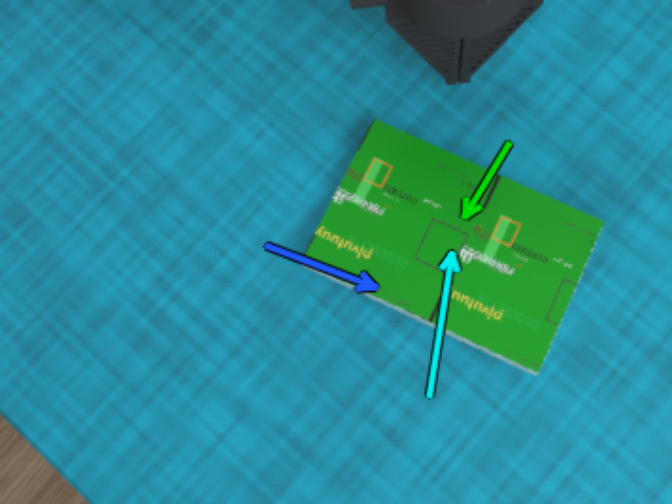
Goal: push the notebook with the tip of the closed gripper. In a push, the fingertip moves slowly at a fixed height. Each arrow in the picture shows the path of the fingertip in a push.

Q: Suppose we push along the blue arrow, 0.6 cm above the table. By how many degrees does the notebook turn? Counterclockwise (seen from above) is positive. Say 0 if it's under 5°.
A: 17
